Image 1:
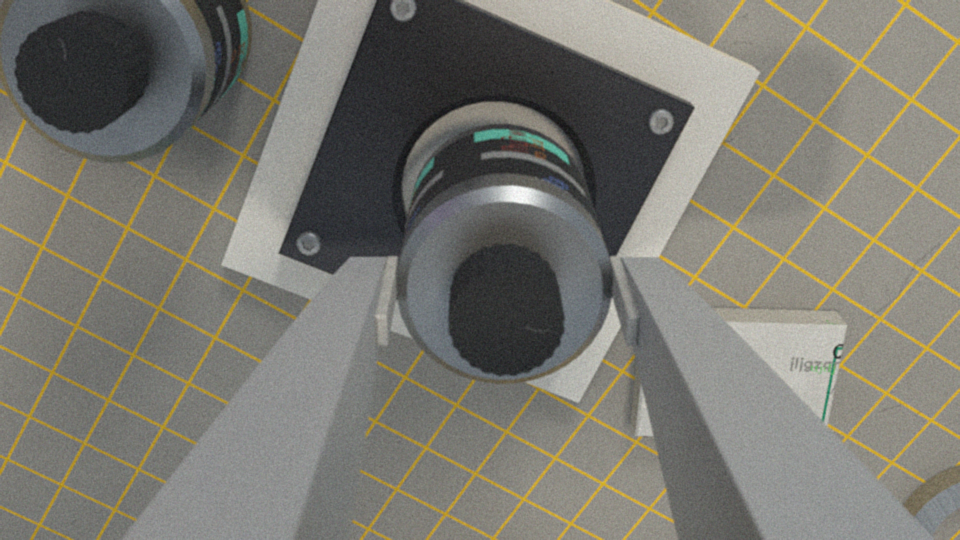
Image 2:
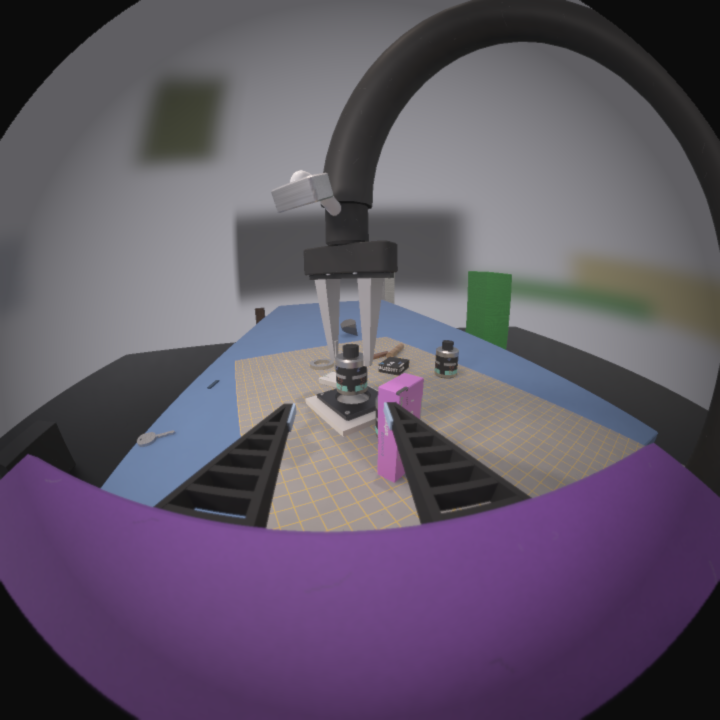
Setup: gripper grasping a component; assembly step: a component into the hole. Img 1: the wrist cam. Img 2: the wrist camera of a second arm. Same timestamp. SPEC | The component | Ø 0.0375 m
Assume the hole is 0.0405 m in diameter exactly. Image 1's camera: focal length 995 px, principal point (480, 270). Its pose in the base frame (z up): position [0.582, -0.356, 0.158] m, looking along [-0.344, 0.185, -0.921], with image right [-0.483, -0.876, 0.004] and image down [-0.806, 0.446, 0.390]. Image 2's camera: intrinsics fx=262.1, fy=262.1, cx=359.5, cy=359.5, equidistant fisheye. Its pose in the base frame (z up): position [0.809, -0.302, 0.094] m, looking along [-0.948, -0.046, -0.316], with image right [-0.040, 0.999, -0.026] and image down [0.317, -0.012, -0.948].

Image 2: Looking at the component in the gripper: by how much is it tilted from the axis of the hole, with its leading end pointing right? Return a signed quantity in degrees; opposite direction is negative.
0
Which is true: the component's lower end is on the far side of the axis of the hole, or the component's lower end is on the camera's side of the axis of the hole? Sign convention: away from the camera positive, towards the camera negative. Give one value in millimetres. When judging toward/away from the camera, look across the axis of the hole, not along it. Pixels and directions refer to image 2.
0.9
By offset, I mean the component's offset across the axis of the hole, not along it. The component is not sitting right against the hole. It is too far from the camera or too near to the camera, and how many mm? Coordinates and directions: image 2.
Too far from the camera, by 0.9 mm.
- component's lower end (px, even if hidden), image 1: (499, 207)
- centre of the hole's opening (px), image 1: (494, 195)
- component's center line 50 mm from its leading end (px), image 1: (505, 309)
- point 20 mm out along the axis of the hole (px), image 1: (495, 228)
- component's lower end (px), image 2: (352, 390)
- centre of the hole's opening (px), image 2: (352, 395)
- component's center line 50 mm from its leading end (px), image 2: (350, 350)
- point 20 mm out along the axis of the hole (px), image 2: (352, 380)
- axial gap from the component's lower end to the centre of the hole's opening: 6.7 mm
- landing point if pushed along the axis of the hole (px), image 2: (352, 394)
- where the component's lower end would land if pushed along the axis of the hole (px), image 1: (499, 197)
